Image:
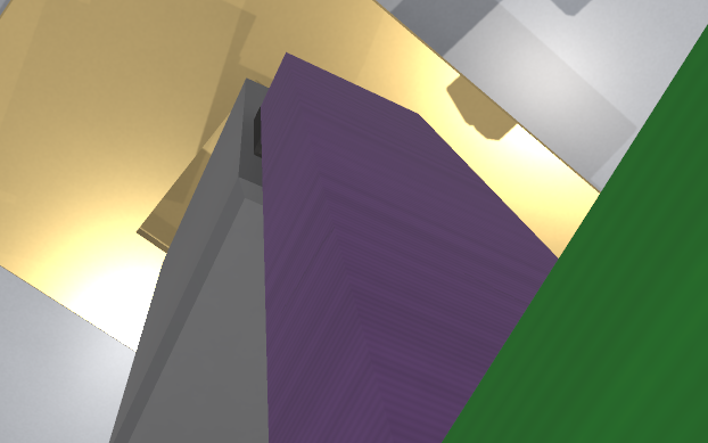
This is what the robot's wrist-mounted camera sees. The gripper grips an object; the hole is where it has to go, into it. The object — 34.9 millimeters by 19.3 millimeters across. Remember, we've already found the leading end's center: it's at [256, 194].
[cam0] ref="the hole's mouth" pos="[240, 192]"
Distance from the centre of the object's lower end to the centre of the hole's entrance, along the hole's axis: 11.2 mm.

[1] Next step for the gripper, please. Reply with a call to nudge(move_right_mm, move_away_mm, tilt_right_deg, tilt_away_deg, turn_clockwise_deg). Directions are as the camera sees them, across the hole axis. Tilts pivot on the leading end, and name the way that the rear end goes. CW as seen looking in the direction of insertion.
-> nudge(-2.9, 3.7, 0, 0, 14)
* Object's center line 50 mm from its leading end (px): [256, 363]
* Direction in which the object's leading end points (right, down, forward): [-0.04, -0.31, 0.95]
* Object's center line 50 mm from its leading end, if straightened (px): [256, 363]
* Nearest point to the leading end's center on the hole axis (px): [238, 214]
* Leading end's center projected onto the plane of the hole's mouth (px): [256, 173]
